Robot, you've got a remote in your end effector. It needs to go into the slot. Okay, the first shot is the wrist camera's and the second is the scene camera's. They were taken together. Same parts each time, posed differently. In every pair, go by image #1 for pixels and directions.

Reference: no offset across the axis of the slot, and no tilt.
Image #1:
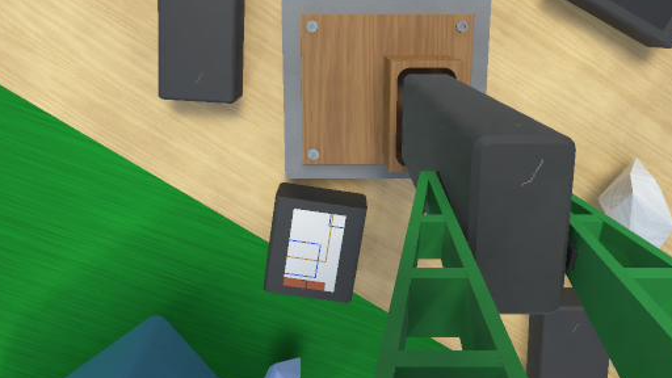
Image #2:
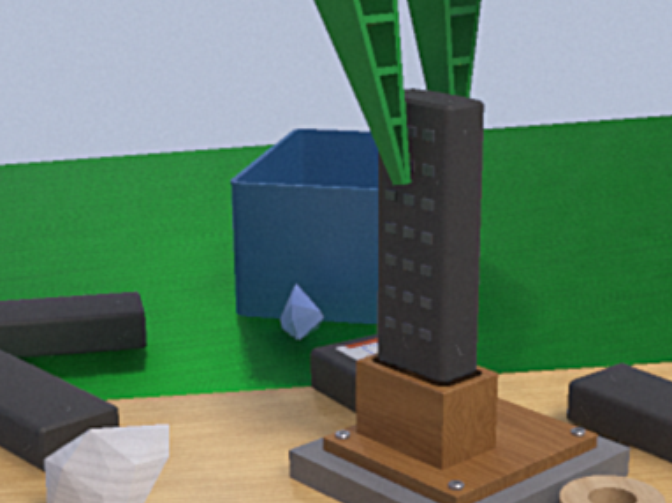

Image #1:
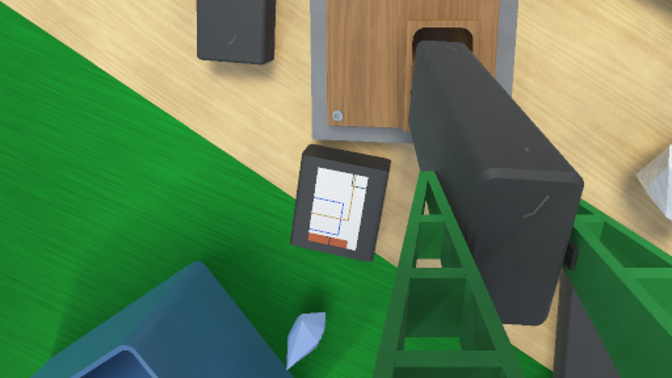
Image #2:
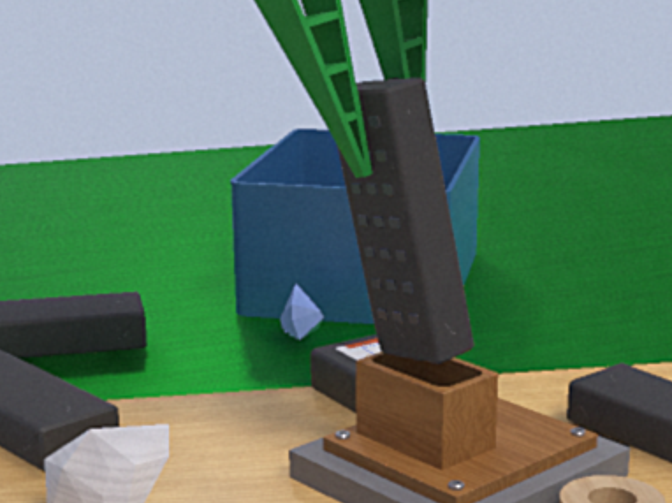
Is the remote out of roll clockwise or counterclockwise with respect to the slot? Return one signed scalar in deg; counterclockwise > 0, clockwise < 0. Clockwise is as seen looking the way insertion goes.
-4
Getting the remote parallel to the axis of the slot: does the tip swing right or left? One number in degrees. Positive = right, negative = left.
7
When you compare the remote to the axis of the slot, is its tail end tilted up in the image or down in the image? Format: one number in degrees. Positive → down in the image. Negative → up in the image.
10
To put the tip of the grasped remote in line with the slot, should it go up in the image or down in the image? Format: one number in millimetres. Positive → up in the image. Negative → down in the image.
2
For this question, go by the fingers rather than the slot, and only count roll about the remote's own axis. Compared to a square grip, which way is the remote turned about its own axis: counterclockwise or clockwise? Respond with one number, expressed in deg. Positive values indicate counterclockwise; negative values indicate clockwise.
-3
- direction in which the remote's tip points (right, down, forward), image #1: [0.04, -0.35, 0.93]
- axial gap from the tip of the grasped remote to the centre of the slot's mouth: 5 mm

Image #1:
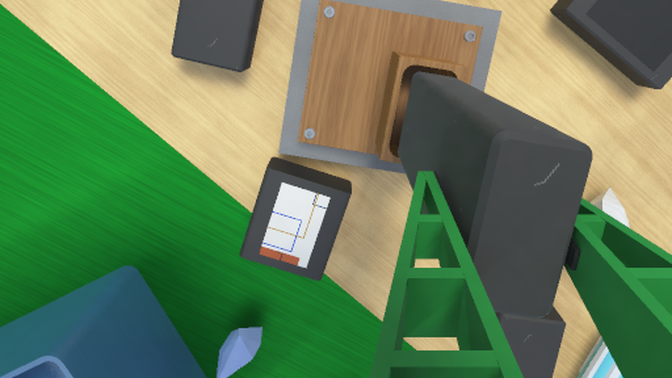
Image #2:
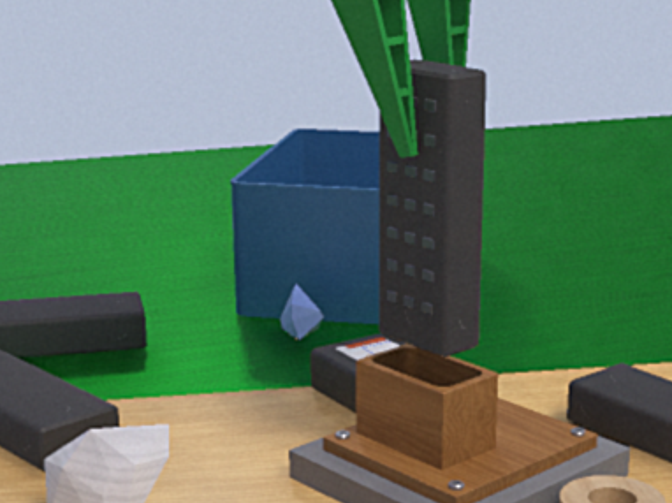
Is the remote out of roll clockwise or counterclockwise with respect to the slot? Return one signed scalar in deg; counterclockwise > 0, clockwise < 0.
0
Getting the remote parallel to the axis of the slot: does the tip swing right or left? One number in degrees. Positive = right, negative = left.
0
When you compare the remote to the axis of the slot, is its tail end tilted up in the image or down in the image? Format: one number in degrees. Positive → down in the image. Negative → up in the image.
0
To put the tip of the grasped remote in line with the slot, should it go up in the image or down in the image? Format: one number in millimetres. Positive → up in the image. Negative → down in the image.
-1
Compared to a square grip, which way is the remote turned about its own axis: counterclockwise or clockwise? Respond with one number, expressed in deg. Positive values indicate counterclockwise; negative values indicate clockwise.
-10
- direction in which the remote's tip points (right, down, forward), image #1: [0.00, -0.17, 0.99]
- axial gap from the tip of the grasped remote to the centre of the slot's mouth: 10 mm

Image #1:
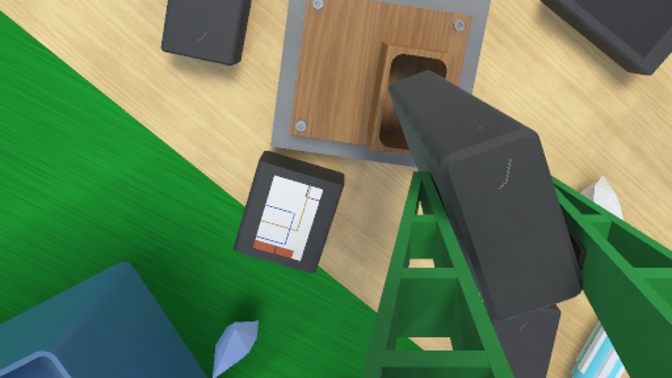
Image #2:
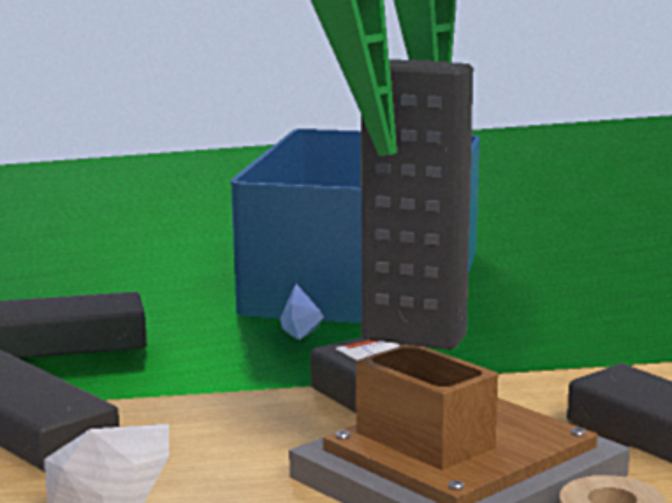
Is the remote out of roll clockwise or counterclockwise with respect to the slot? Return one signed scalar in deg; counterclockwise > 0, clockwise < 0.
29
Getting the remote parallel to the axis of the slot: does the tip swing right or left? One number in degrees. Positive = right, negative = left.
0
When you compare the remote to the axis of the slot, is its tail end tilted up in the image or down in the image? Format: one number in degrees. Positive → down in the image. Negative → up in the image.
0
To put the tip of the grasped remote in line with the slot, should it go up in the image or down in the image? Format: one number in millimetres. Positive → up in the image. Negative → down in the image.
4
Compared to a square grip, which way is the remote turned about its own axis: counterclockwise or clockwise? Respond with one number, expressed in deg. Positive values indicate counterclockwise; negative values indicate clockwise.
20
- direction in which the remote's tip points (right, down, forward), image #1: [0.00, -0.17, 0.99]
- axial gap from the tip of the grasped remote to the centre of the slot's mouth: 11 mm

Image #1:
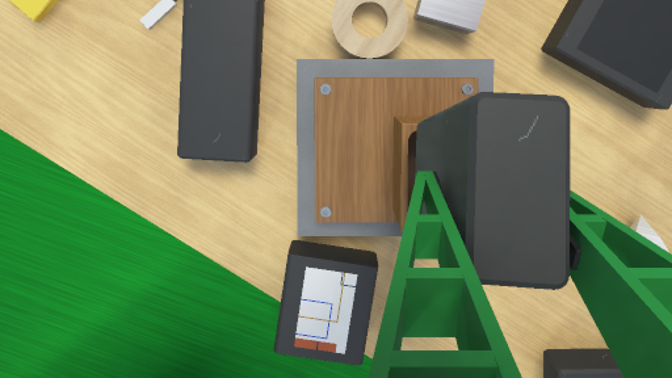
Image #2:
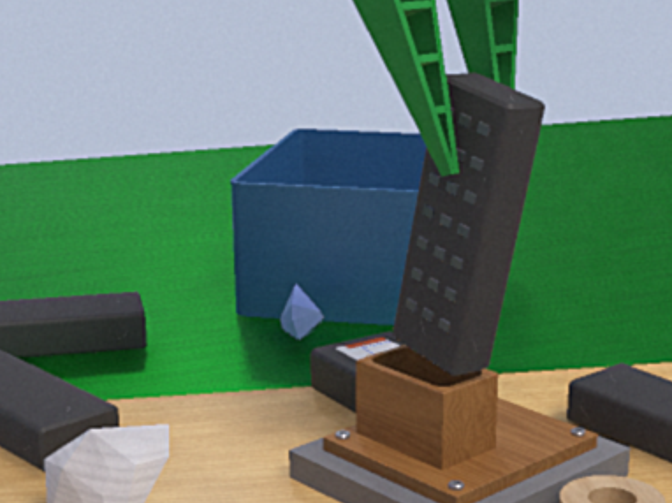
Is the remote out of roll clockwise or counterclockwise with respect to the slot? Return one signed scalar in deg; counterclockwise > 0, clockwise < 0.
-3
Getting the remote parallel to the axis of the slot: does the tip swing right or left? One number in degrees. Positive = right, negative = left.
-3
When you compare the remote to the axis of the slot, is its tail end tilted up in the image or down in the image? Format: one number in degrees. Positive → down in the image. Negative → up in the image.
-10
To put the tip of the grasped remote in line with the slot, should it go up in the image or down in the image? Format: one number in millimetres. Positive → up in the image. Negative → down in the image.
-6
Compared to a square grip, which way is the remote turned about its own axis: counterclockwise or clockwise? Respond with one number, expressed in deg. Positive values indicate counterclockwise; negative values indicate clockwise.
-3
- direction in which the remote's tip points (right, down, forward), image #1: [0.06, 0.11, 0.99]
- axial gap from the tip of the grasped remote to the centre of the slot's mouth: 7 mm

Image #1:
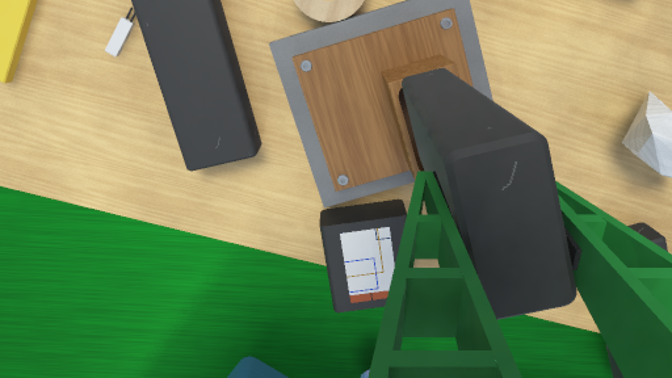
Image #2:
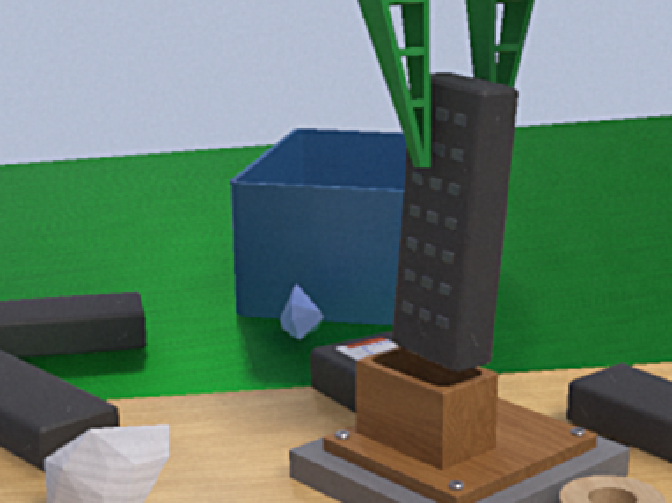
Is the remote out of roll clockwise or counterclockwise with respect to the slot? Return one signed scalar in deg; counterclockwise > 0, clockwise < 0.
-2
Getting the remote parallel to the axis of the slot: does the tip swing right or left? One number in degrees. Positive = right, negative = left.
-3
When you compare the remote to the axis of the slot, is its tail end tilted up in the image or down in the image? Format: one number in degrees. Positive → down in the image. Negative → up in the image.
-2
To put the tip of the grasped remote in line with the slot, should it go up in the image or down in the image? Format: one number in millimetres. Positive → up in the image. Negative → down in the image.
-6
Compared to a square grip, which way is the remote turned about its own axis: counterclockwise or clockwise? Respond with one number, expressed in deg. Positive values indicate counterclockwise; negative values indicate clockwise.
15
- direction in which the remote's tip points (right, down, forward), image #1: [0.04, -0.19, 0.98]
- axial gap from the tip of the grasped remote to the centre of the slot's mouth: 7 mm
